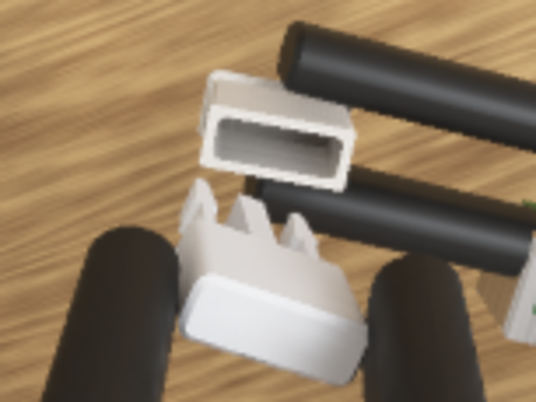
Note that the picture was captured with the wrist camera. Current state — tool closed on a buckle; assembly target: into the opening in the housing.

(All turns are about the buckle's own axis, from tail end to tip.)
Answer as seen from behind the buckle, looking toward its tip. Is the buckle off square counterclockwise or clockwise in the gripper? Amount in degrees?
17 degrees clockwise

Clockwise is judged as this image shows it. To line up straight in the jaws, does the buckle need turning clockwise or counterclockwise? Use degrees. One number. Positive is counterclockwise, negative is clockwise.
17

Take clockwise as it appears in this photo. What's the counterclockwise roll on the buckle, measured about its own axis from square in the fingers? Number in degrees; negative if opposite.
-17
